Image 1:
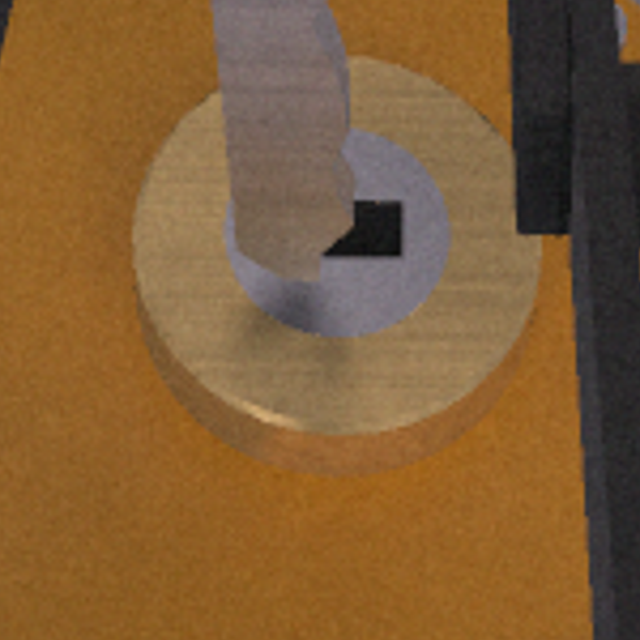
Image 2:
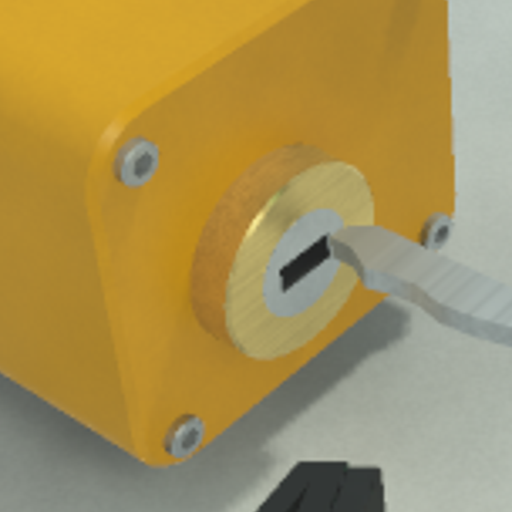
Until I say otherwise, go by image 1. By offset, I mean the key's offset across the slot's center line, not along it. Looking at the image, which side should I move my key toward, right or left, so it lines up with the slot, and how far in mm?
Right, 1.8 mm
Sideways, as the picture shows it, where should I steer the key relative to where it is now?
Further right
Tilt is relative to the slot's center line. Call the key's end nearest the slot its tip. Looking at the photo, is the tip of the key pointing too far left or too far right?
It's pointing too far right.
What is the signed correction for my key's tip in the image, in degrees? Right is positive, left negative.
-2.6°
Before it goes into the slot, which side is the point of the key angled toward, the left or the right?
It's angled toward the right.
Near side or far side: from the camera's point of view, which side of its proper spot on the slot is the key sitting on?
Near side
